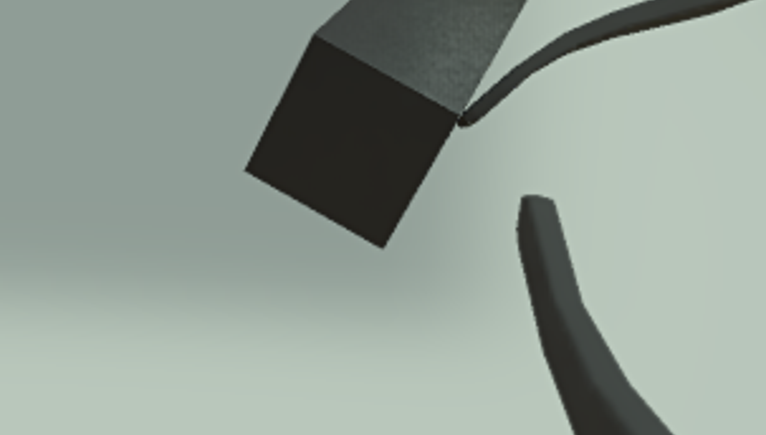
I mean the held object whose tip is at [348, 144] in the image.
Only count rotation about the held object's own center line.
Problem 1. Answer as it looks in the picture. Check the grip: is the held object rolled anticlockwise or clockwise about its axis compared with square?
Anticlockwise
